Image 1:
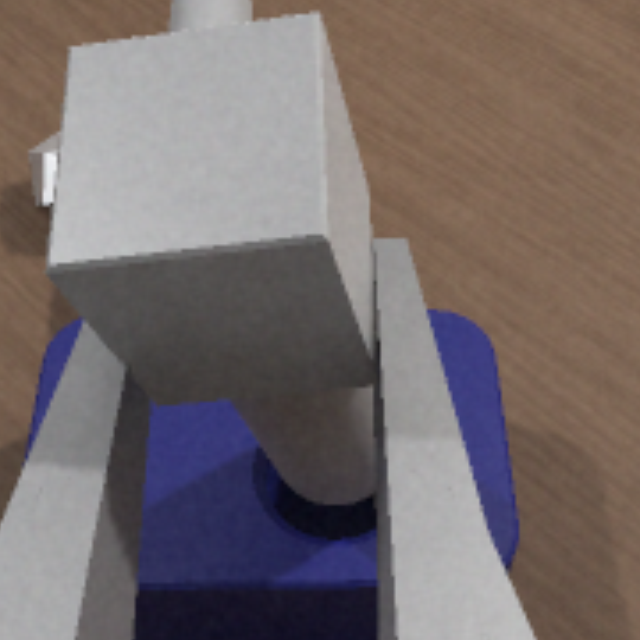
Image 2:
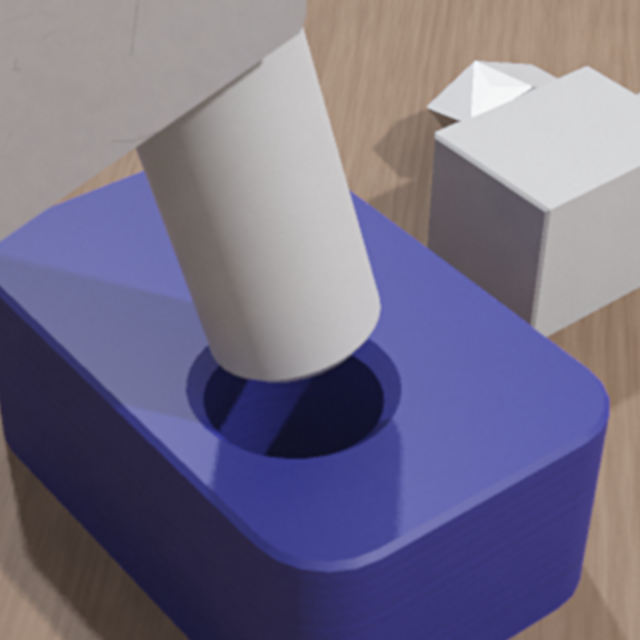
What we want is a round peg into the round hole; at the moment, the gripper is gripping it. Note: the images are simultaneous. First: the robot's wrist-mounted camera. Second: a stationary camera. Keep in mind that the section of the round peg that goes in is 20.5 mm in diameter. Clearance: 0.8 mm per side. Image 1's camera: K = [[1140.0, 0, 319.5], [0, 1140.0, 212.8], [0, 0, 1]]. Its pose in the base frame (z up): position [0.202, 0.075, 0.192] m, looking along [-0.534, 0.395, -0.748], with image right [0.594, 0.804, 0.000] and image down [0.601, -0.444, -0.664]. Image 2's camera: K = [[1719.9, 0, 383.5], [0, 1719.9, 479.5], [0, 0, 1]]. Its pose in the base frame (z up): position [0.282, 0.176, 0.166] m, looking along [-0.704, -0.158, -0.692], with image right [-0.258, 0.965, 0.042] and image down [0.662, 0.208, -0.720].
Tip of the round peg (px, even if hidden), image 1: (340, 442)
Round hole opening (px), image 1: (334, 469)
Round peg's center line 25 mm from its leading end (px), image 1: (309, 381)
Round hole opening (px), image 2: (294, 385)
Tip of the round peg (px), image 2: (298, 335)
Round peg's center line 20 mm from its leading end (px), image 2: (252, 194)
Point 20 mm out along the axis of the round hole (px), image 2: (295, 250)
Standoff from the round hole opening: 8.2 mm
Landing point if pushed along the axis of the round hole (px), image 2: (298, 388)
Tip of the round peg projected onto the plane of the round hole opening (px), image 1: (339, 469)
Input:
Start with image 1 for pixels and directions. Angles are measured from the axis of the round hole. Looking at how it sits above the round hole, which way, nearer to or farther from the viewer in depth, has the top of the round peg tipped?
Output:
Toward the viewer
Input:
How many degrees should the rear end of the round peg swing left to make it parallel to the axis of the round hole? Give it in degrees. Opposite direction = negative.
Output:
-10
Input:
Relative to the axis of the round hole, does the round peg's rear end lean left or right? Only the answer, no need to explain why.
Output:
Left
